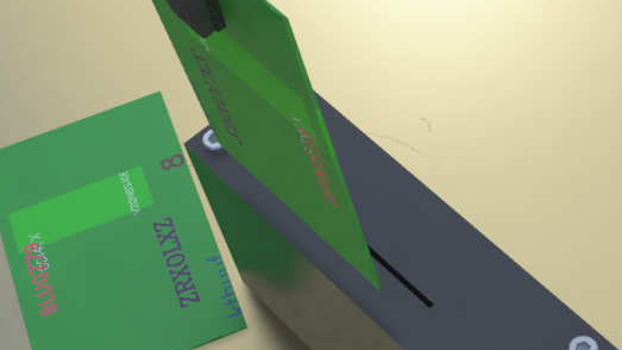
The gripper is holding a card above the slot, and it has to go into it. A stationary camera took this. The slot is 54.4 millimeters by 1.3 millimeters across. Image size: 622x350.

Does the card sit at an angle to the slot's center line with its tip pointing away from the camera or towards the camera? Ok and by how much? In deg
1 degree away

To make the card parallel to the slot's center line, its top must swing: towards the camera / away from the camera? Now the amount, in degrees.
1 degree away

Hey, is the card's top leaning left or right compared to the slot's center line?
left

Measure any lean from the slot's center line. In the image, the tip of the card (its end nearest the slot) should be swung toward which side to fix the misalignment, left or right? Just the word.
left
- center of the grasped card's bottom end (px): [296, 212]
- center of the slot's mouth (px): [348, 230]
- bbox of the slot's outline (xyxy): [271, 161, 430, 305]
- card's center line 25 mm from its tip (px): [269, 145]
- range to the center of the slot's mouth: 31.9 cm
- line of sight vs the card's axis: 35 degrees
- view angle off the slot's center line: 34 degrees
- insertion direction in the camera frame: [0.08, 0.53, 0.84]
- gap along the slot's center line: 10.2 mm
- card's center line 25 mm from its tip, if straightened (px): [273, 142]
